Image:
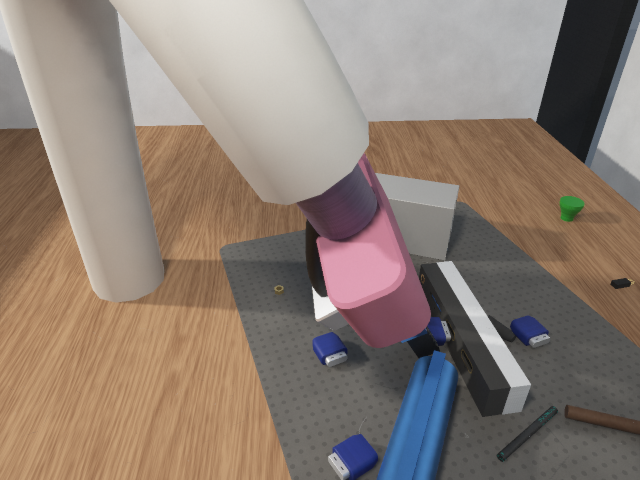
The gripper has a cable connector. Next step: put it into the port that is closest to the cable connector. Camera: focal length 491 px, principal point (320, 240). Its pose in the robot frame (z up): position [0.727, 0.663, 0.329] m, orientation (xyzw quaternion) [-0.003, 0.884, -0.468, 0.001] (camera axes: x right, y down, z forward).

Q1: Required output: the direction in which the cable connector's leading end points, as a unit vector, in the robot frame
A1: [-0.99, -0.13, -0.09]

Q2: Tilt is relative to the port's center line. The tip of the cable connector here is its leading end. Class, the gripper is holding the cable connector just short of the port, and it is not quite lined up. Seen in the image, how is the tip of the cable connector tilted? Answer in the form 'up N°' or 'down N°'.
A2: down 5°

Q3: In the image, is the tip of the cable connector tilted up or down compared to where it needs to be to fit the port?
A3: down

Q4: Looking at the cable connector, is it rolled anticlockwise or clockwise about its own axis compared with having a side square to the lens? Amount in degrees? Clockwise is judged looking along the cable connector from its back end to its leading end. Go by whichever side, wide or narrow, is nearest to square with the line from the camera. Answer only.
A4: Anticlockwise, 33°

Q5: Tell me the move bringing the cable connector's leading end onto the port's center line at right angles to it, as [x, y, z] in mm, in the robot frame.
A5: [0.2, -1.3, -0.5]

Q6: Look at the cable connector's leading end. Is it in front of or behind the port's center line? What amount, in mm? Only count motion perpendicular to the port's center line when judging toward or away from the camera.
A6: Unclear from this view: somewhere between 5 mm in front and 6 mm behind. A closer look or another angle would help.

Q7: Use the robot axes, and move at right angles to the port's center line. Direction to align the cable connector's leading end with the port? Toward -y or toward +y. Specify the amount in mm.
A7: -y, 1 mm

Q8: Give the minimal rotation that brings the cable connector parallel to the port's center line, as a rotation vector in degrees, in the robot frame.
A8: [-1, 5, 2]

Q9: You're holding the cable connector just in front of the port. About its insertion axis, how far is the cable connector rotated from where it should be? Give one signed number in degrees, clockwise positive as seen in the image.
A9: +12°
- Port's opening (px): (450, 330)
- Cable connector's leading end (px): (447, 330)
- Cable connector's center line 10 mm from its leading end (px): (437, 331)
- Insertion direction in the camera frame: [0.99, -0.09, 0.13]
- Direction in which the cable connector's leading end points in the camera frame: [0.99, 0.00, 0.16]
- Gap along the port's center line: 3 mm
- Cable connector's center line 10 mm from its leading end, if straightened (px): (436, 332)
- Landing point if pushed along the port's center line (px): (450, 330)
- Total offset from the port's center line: 1 mm
